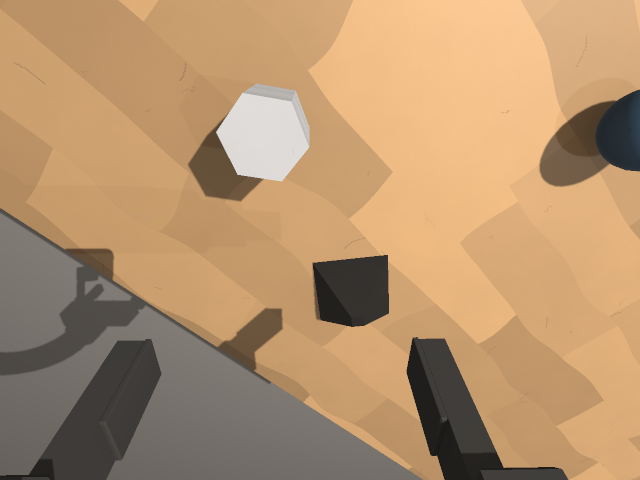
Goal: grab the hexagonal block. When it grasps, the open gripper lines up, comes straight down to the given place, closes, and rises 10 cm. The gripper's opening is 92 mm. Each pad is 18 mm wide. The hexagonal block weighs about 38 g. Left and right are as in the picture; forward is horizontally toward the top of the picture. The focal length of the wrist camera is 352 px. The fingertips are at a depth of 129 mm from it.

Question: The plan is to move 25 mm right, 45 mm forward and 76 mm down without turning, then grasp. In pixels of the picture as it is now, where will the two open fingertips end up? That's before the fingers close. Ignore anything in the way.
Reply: [248, 171] and [434, 172]

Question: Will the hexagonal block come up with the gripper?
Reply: No.
